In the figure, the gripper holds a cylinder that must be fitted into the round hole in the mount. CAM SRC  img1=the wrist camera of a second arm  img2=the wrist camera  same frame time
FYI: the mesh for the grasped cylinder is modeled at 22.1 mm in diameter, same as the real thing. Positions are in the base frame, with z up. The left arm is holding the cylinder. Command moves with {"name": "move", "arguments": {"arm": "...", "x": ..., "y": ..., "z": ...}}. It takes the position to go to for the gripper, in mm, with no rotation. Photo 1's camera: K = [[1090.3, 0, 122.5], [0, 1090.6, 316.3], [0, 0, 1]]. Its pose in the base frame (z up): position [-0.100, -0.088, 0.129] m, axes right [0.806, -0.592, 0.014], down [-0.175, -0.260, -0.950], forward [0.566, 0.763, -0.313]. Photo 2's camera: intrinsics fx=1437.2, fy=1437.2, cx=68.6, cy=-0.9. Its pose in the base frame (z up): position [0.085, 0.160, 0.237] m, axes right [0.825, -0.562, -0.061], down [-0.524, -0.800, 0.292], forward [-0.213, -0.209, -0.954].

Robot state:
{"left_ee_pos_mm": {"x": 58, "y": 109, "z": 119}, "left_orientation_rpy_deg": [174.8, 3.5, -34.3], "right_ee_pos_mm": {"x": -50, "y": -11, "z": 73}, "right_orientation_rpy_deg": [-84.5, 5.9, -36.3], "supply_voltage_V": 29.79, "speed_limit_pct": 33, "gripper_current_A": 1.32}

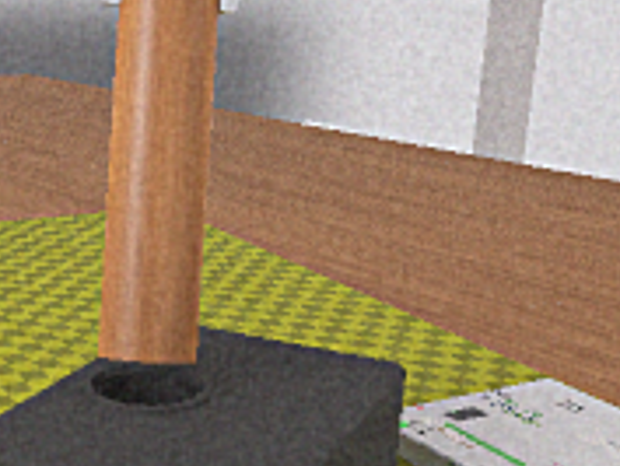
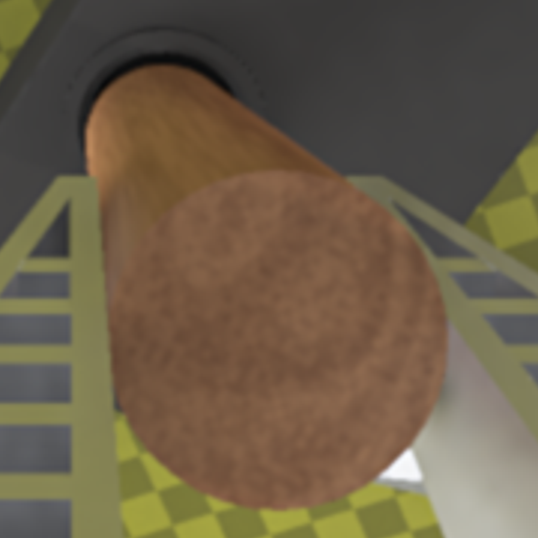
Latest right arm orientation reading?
[-84.5, 5.9, -36.3]
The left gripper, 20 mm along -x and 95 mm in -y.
{"name": "move", "arguments": {"arm": "left", "x": 38, "y": 14, "z": 119}}
